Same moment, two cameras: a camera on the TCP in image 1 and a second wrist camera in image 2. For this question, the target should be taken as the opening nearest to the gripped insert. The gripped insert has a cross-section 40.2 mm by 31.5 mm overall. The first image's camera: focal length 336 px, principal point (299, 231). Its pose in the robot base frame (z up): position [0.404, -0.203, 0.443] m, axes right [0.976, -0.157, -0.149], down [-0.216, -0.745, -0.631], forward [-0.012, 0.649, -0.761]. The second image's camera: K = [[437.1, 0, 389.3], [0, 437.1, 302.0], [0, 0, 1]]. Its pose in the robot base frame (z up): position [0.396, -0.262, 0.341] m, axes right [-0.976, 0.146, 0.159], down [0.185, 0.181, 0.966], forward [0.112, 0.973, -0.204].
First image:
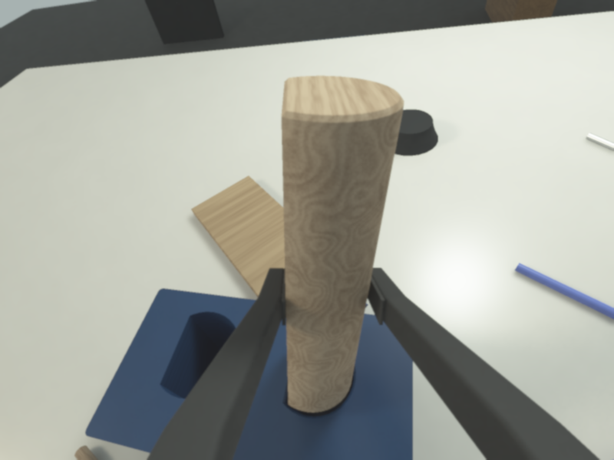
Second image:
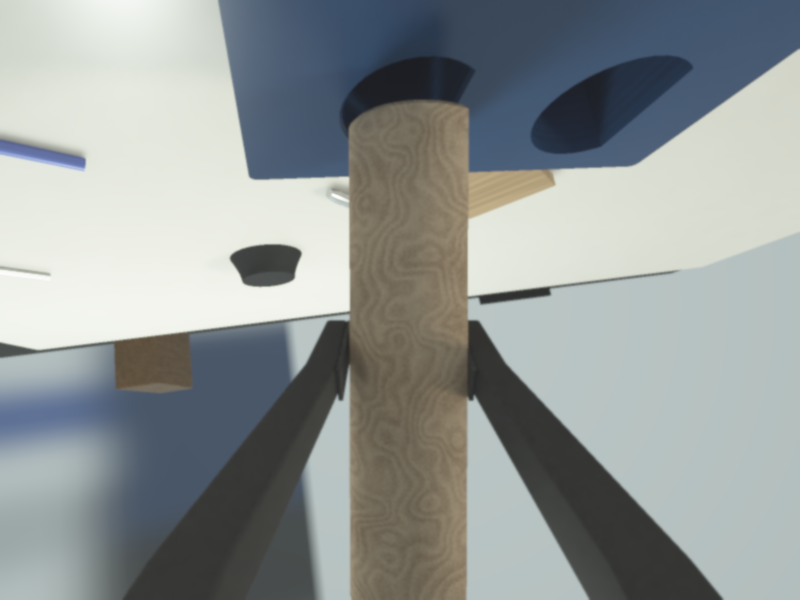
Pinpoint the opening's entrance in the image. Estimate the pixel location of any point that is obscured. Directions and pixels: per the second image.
(412, 112)

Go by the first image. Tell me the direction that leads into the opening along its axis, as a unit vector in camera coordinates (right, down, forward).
[0.15, 0.63, 0.76]

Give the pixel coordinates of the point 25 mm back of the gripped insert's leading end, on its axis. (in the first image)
(313, 342)

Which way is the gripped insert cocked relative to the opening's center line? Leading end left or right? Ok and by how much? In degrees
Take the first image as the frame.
13 degrees left

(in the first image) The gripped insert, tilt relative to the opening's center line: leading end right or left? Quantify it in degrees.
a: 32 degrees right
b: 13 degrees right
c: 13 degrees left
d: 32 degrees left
c

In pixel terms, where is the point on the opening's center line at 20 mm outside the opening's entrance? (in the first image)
(309, 358)

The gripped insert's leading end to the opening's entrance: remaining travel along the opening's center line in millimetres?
7.1 mm

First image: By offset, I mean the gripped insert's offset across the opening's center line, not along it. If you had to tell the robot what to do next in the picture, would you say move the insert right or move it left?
I'd say move it right.

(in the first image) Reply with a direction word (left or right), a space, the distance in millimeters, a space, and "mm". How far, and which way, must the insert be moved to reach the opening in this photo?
right 1.3 mm

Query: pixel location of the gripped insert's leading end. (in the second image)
(418, 128)

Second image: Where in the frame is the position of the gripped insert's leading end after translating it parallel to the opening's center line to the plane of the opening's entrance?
(414, 107)

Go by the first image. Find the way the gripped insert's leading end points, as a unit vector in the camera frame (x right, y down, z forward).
[-0.01, 0.80, 0.60]

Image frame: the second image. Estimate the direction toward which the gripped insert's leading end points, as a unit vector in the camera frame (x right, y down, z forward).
[0.00, -1.00, -0.02]

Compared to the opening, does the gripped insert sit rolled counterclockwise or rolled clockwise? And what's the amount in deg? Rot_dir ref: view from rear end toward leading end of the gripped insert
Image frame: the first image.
14 degrees counterclockwise

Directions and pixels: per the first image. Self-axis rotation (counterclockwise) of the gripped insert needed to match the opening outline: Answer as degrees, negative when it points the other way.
-14

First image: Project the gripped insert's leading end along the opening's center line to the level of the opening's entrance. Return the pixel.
(313, 376)

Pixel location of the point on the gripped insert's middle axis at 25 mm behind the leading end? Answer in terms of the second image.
(418, 215)

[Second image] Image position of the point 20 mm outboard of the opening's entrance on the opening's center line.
(423, 173)

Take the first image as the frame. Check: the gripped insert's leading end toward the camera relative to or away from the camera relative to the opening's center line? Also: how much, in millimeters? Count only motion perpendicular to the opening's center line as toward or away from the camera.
2.0 mm toward

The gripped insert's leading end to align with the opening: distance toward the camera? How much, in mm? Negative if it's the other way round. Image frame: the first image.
-2.0

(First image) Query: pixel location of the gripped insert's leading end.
(311, 372)

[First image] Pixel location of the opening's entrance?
(314, 372)

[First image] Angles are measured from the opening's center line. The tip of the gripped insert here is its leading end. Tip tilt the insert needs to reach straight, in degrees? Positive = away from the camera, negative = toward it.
+10°

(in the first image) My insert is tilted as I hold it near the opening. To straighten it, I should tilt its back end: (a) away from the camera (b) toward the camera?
b
